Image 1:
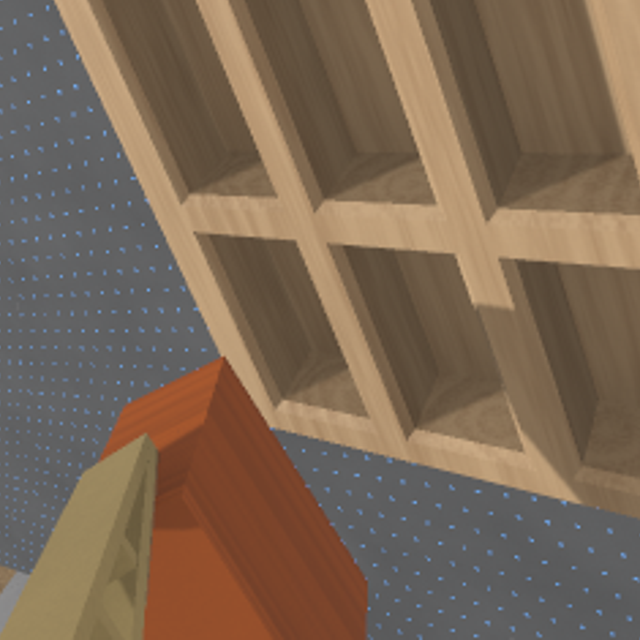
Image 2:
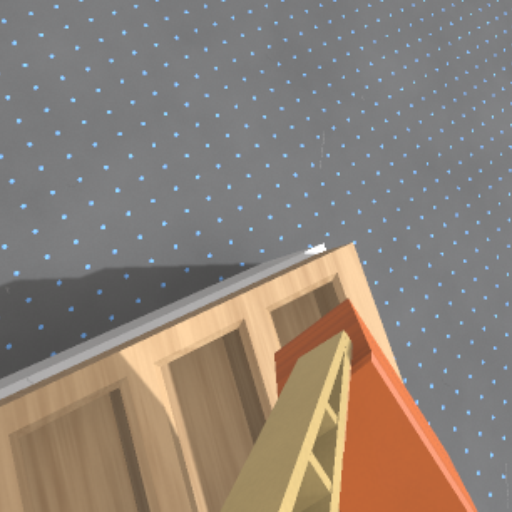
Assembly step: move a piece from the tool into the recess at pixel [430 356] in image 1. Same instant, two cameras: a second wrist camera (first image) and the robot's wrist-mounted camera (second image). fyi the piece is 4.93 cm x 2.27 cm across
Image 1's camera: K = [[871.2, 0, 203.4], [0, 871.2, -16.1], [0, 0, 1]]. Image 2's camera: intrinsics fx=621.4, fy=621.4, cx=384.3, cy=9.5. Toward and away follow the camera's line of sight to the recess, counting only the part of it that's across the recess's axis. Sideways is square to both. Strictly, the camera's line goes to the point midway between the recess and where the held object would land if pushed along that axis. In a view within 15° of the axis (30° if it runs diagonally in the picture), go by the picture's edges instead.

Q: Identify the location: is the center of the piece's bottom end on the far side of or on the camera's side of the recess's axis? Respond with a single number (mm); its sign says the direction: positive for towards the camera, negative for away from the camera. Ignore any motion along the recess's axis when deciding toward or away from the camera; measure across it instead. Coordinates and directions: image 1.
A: -13.2

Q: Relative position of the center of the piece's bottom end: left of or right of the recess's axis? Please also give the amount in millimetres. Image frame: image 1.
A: 19.5 mm left

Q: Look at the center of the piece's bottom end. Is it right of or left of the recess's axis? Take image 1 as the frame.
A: Left

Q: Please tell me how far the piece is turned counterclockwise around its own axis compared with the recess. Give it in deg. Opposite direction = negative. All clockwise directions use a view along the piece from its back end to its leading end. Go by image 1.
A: 16.4

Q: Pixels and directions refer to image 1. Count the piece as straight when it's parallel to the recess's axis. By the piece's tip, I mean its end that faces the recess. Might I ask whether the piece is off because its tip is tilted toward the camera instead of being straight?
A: No

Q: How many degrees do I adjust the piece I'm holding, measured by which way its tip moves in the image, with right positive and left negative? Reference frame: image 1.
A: 13.2°

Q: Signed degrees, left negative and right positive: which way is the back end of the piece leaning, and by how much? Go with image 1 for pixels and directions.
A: +13.2°

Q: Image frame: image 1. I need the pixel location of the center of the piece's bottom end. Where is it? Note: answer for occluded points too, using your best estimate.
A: (245, 487)

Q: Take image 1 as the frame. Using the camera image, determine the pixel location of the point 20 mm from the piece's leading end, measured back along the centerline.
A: (227, 573)

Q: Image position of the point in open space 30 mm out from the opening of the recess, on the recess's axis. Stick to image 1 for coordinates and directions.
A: (373, 485)

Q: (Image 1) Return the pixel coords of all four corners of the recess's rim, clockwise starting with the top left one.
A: (337, 251), (451, 261), (522, 461), (412, 436)

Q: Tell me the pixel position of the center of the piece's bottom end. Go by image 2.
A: (361, 402)

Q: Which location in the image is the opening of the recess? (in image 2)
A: (229, 438)

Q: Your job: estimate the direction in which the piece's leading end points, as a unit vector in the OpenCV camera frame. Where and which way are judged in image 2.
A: [-0.21, 0.11, 0.97]

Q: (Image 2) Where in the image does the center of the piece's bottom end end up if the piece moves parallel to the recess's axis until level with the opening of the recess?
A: (300, 397)

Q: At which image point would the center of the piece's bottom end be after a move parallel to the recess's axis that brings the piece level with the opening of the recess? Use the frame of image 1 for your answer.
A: (329, 338)

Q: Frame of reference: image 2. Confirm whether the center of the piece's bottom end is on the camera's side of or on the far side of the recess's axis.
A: Far side
